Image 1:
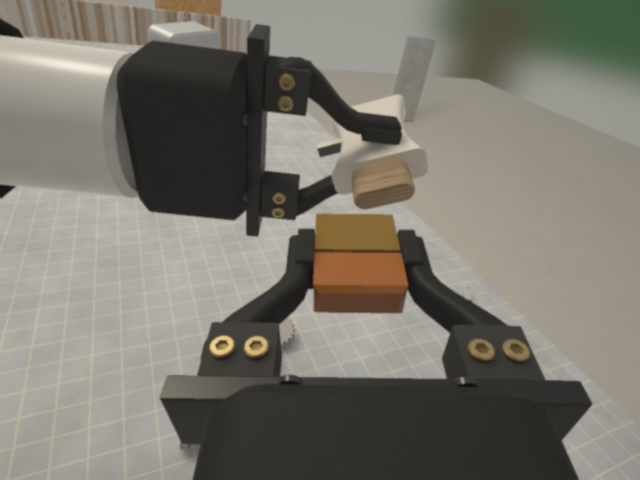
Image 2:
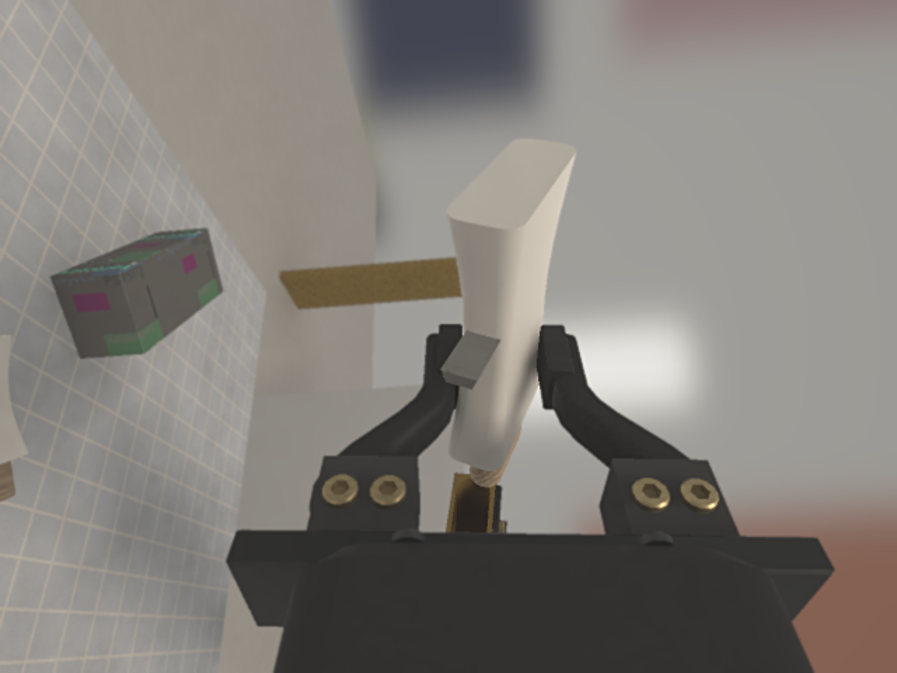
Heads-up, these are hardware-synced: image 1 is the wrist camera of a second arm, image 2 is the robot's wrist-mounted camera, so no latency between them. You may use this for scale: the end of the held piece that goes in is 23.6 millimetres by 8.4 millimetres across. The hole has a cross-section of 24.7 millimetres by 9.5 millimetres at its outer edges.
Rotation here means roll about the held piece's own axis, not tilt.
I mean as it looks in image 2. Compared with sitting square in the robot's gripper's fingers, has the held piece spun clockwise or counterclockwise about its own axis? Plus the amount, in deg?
23° clockwise
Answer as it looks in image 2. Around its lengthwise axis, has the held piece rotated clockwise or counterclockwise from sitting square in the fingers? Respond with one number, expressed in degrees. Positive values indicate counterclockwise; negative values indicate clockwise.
-23
